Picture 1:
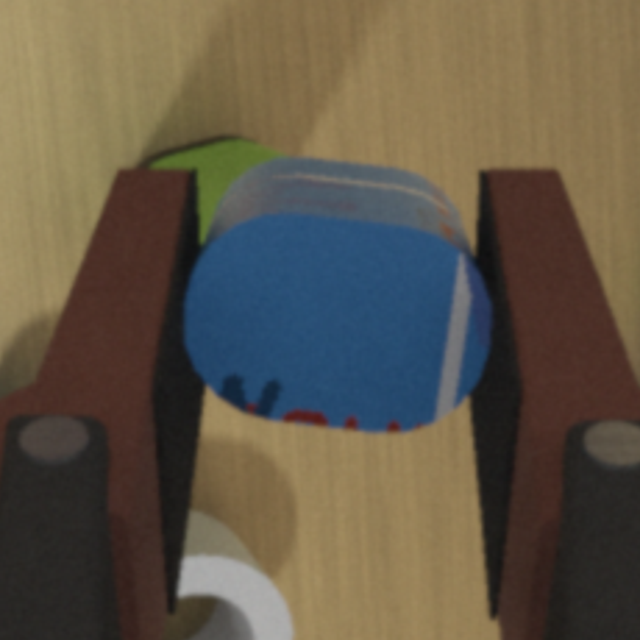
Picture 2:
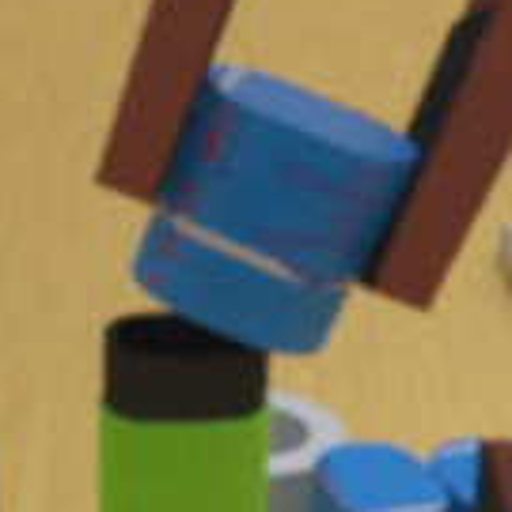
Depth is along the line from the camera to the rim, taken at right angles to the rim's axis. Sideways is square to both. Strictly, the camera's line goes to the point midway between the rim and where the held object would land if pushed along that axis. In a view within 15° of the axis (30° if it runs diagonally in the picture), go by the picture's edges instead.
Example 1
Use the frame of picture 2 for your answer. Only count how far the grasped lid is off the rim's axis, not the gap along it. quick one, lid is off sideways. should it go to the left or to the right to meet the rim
to the left

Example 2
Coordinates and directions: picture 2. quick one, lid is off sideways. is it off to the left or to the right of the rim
to the right

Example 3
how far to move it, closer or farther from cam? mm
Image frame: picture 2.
farther, 6 mm

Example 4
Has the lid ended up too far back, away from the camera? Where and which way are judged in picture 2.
No

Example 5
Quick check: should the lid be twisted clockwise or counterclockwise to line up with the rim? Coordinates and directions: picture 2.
counterclockwise

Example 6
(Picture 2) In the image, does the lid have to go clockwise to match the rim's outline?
No.

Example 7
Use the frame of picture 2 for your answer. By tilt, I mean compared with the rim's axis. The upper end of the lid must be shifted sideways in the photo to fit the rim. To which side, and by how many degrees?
Left, 19.7°

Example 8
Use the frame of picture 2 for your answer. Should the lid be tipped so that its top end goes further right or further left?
left

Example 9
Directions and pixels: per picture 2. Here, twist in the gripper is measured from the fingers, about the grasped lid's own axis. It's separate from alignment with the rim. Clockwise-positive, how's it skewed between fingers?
+6.7°
